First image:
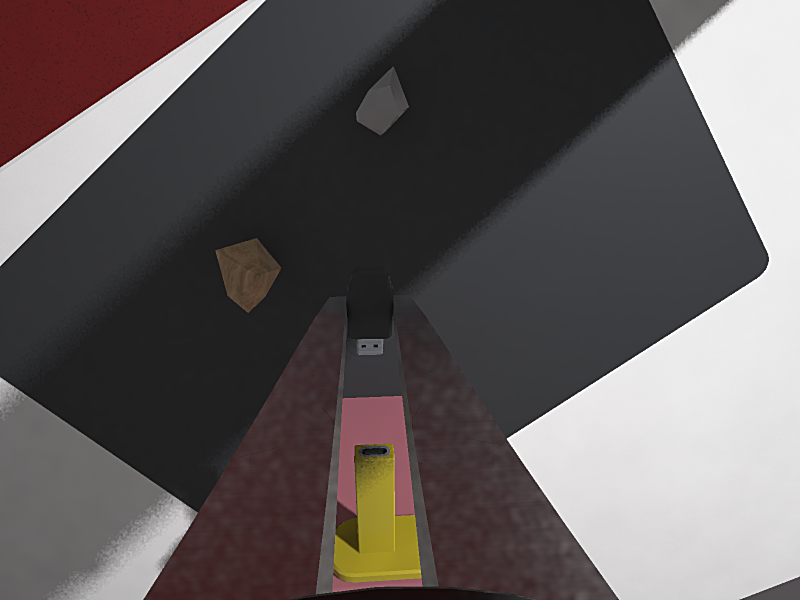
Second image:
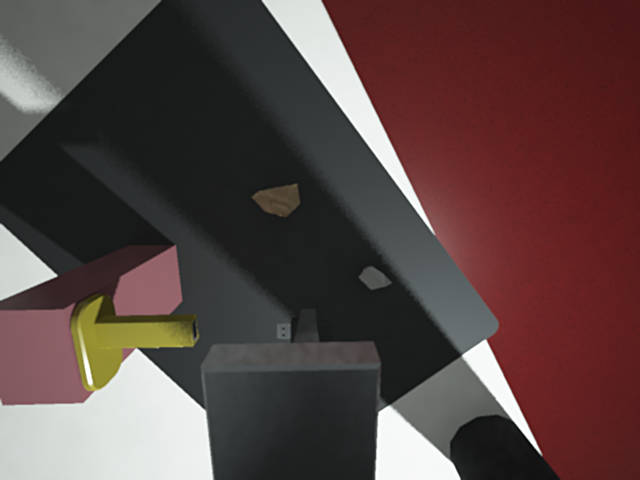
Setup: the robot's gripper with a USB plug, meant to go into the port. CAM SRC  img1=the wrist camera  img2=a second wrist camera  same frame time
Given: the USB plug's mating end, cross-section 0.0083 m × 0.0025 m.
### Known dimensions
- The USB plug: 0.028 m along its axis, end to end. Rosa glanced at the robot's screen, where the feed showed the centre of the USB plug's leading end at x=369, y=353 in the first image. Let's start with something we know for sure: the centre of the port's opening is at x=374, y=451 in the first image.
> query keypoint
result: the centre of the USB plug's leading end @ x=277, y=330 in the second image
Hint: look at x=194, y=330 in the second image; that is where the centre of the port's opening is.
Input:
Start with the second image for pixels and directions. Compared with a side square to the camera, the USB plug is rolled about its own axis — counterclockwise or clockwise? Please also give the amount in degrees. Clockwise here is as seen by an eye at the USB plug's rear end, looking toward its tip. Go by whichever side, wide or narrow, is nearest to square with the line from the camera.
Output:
30° counterclockwise

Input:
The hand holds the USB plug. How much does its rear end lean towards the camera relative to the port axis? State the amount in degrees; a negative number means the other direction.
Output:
2

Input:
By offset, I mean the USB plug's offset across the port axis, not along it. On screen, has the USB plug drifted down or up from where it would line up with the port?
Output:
Down

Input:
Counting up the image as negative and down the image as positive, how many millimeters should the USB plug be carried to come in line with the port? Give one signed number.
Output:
-1 mm

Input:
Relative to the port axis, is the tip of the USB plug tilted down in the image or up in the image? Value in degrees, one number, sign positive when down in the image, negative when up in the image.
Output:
-3

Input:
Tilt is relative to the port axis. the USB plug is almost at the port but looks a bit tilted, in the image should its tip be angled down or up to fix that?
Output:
its tip should be angled down.

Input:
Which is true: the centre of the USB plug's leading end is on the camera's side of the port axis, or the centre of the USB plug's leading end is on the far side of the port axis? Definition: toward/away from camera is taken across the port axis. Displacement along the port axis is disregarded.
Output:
Camera's side

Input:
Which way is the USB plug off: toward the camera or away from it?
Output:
Toward the camera, 3 mm.

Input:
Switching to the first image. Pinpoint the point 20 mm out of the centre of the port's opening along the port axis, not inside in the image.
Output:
x=372, y=405

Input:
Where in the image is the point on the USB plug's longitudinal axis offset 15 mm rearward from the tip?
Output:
x=370, y=310

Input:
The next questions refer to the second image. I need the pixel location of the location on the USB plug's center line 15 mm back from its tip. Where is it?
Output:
x=307, y=331

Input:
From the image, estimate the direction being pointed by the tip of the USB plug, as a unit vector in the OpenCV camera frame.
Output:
[-1.00, -0.03, 0.02]

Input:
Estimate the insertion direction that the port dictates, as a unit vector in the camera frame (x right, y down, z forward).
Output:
[-1.00, 0.01, -0.03]

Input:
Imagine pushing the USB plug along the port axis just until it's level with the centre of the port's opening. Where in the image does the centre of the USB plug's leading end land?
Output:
x=192, y=332

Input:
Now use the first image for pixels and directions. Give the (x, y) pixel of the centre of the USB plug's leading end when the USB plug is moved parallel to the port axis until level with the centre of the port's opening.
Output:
x=372, y=457
